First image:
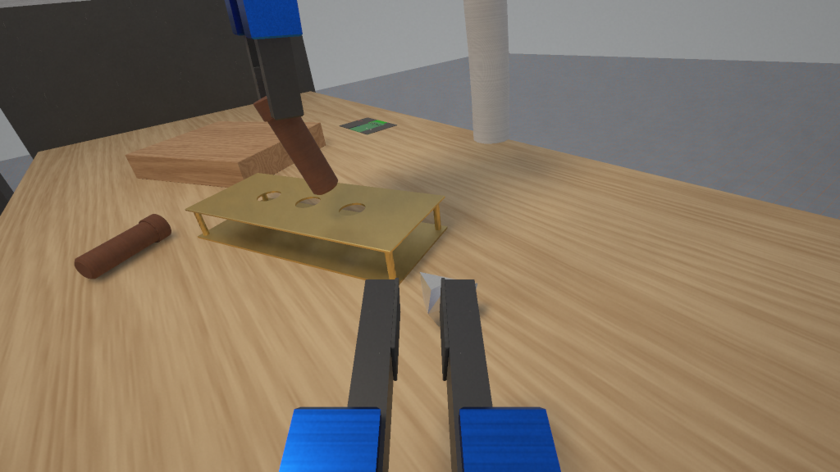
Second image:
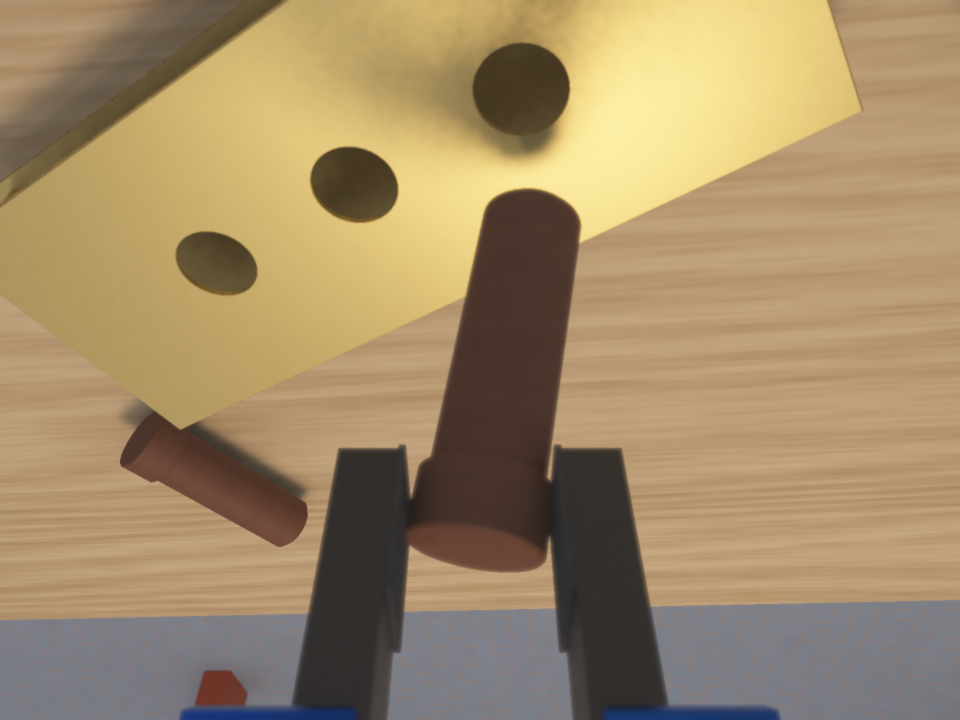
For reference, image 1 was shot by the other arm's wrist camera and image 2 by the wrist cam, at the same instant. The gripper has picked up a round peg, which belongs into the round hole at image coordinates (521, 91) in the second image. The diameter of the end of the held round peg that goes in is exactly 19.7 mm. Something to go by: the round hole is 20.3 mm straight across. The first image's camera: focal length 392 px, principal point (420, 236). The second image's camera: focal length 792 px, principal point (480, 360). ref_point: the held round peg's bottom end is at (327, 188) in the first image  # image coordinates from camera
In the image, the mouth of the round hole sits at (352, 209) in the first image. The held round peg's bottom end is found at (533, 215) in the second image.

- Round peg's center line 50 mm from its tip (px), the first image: (286, 123)
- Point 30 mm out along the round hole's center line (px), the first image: (343, 171)
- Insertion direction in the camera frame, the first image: [0.11, 0.85, 0.51]
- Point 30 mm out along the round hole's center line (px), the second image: (521, 167)
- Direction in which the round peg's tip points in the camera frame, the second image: [0.17, -0.86, 0.49]
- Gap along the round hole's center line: 22.4 mm
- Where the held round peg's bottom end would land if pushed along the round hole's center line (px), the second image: (531, 156)
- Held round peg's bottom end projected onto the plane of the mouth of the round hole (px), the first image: (334, 216)
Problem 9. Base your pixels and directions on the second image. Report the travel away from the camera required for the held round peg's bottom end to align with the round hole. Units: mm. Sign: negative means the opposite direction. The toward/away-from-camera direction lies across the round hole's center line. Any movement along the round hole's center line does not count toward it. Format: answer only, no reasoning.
-15.3
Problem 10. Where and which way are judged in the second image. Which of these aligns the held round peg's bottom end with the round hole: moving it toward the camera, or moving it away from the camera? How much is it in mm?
Toward, 15.3 mm
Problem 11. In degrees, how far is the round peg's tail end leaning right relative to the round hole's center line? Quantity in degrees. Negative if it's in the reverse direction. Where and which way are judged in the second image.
-9
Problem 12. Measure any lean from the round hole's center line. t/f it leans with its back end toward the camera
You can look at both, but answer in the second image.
false
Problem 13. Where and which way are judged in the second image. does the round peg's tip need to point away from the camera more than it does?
yes
